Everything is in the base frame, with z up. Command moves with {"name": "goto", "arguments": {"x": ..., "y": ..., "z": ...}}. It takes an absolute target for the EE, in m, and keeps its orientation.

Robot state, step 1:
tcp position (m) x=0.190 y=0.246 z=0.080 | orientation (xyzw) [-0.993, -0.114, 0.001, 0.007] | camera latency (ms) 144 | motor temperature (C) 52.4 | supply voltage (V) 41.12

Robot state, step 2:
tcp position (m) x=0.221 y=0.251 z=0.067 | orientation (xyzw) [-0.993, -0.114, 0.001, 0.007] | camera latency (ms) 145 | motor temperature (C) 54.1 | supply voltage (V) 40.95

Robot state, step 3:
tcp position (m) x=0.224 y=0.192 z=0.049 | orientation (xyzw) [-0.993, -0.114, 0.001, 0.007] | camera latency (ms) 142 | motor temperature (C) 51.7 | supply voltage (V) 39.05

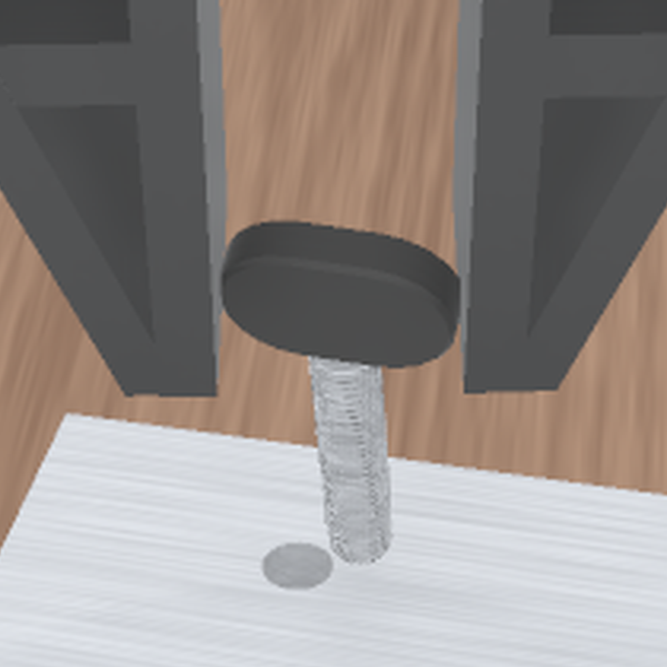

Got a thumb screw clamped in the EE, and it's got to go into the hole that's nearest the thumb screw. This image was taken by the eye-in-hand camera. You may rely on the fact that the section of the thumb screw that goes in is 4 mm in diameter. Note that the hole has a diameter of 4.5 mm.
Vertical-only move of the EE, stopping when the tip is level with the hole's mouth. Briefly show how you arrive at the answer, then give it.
Now at x=0.224 y=0.192 z=0.049
Move by x=0.000 y=0.000 z=-0.003
x: 0.224 + 0.000 = 0.224
y: 0.192 + 0.000 = 0.192
z: 0.049 - 0.003 = 0.046
Answer: {"name": "goto", "arguments": {"x": 0.224, "y": 0.192, "z": 0.046}}

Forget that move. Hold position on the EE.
{"name": "goto", "arguments": {"x": 0.224, "y": 0.192, "z": 0.049}}
